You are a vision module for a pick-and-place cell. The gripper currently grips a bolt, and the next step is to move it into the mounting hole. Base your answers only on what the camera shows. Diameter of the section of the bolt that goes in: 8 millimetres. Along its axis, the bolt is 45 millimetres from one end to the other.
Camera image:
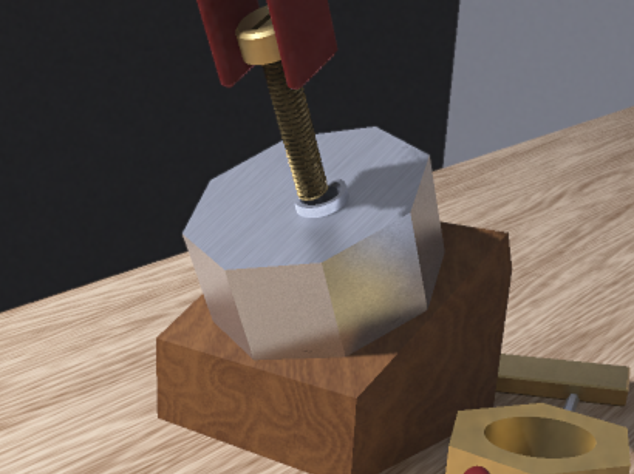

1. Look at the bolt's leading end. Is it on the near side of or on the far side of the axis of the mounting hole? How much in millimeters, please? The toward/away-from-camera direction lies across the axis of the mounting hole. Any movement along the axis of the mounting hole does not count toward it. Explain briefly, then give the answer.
Tip at (313, 192), mounting hole at (319, 192)
Gap along the axis ≈ 0.2 mm
Pushed straight in, it lands at (313, 192)
Its miss has a component of 1.8 px to the far side
Scale that way ≈ 2.04 px/mm
Offset = 1.8 / 2.04 = 0.9 mm
So: 0.9 mm to the far side
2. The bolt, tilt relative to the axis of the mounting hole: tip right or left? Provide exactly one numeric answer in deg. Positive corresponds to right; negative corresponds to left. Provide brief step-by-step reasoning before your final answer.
Tip at (313, 192)
30 mm back along its center line: (283, 79)
If it were straight, that would be at (285, 78)
The difference has a component of 2.0 px left
At about 4.44 px/mm, that's 2.0 / 4.44 = 0.5 mm
Its rear end leans asin(0.5 / 30) = 1° that way, so its tip points right
So: 1
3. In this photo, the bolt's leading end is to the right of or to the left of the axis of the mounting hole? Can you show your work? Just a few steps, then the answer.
Tip at (313, 192), mounting hole at (319, 192)
Gap along the axis ≈ 0.2 mm
Pushed straight in, it lands at (313, 192)
Its miss has a component of 6.3 px left
Scale that way ≈ 4.1 px/mm
Offset = 6.3 / 4.1 = 1.5 mm
So: left
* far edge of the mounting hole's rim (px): (317, 184)
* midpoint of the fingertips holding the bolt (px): (279, 70)
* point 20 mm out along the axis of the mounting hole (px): (302, 118)
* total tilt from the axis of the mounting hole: 1°
